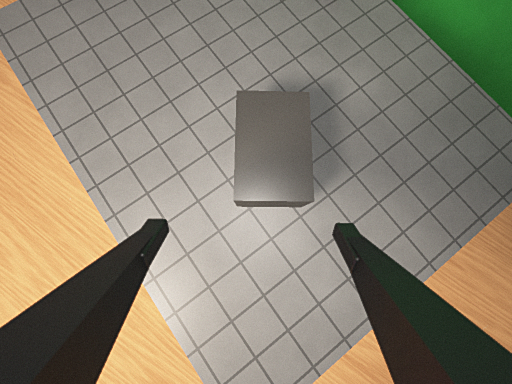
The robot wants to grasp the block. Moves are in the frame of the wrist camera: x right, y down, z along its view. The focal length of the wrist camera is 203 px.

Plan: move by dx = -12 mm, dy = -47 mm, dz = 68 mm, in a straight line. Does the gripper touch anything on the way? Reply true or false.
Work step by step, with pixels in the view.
Path of the gripper's tip: (251, 227) to (239, 157)
Height above the table: 80 mm to 21 mm
After 55 mm, a finger hits the block at (309, 180).
Answer: true

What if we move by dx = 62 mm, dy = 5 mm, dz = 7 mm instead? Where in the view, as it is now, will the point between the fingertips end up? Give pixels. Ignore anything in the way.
(367, 234)

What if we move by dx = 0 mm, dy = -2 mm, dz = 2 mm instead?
(251, 223)

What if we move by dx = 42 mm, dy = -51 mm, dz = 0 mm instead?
(336, 125)

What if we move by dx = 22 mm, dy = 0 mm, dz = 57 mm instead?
(280, 214)

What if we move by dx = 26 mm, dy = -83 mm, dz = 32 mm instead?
(292, 92)

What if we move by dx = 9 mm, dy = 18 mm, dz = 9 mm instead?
(267, 257)

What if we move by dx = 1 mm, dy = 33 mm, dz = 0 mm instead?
(253, 292)

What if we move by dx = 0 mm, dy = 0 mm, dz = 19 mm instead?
(252, 221)
